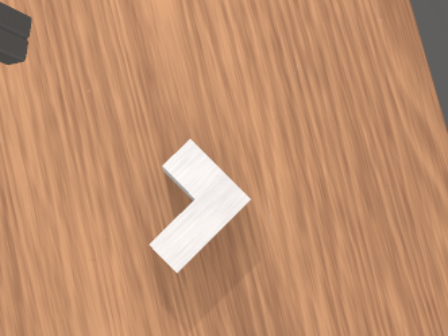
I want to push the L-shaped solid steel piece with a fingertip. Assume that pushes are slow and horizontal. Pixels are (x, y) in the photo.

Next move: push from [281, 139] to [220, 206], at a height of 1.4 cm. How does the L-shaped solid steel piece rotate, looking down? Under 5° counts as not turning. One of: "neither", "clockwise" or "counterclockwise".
clockwise
